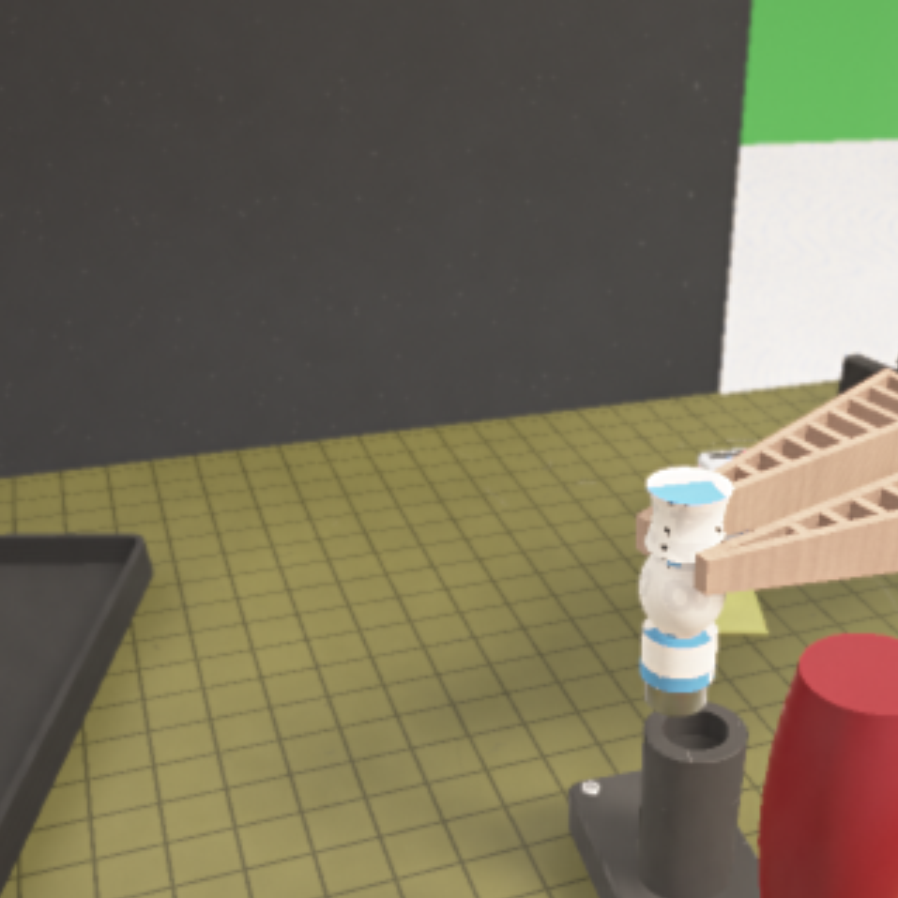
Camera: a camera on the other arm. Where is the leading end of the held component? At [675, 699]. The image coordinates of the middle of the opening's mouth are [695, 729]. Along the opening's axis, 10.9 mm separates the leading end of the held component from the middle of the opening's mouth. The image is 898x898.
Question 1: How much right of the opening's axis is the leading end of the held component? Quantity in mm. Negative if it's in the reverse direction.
-4.8

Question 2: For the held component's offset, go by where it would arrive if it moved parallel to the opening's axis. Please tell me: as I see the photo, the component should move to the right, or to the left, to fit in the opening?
To the right
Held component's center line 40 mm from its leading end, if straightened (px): [687, 518]

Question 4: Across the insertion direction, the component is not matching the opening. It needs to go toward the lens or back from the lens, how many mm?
Back from the lens, 5.0 mm.

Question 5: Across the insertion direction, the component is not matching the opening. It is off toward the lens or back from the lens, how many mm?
Toward the lens, 5.0 mm.
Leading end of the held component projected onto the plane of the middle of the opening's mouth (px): [672, 741]
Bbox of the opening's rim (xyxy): [662, 709, 729, 750]
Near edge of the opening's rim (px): [694, 749]

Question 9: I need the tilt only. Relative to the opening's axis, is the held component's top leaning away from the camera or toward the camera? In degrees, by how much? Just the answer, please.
0°
